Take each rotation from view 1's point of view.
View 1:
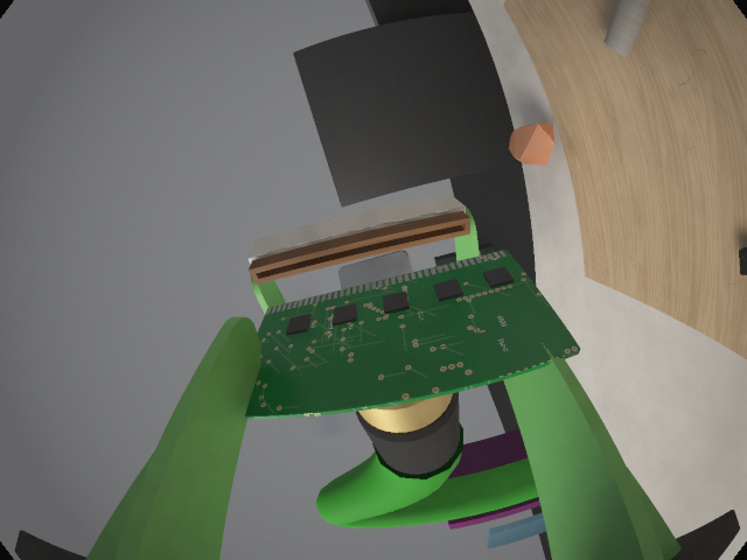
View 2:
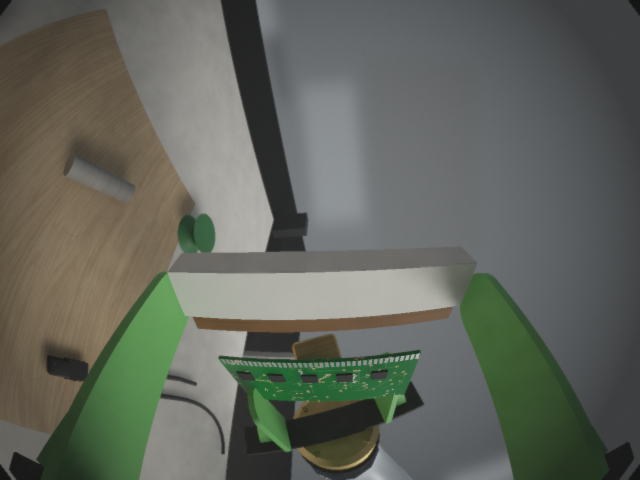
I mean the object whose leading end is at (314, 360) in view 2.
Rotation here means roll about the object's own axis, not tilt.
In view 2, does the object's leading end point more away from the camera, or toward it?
toward
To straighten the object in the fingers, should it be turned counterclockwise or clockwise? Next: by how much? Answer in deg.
clockwise, 16 degrees
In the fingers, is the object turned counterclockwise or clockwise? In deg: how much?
counterclockwise, 16 degrees
